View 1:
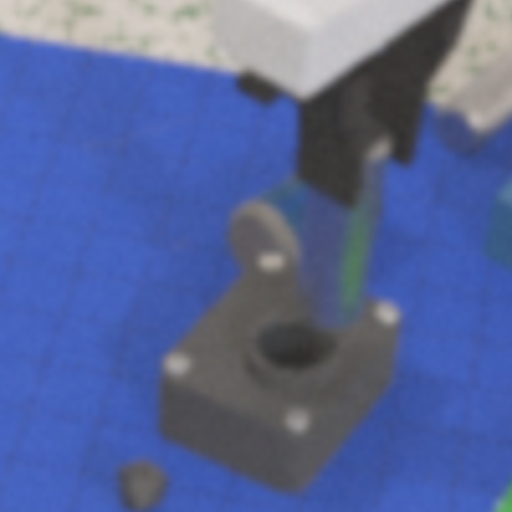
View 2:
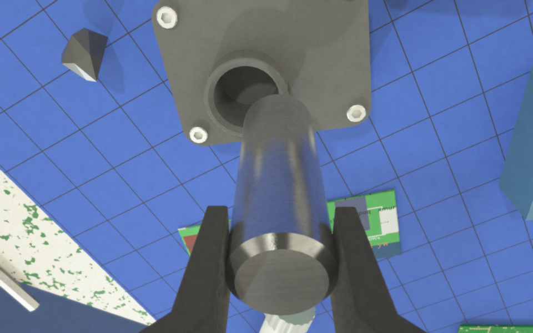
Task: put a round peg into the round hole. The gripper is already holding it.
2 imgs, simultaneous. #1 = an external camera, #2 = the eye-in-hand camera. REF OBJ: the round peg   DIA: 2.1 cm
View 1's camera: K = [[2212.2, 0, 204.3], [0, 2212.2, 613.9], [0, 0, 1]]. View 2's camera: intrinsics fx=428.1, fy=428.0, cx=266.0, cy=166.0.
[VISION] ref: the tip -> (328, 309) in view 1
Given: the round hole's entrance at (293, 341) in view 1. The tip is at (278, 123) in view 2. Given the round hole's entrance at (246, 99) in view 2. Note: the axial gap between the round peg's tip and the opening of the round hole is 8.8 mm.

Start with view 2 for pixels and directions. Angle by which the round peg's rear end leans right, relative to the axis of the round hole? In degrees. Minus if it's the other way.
0
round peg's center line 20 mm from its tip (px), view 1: (335, 257)
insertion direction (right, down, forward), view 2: [0.01, -0.52, 0.85]
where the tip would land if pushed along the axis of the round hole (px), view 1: (325, 331)
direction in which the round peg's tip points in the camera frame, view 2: [0.01, -0.53, 0.85]
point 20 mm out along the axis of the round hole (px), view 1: (299, 290)
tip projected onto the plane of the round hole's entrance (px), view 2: (277, 111)
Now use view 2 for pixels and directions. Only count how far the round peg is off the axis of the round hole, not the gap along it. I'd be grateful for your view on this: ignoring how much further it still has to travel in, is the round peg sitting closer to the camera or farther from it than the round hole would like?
farther
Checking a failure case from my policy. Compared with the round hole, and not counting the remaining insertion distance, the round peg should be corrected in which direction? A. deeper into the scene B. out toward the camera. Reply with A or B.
B
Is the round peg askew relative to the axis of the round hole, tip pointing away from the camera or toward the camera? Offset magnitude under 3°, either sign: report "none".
none
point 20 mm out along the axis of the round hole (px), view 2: (242, 127)
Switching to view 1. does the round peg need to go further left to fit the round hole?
yes
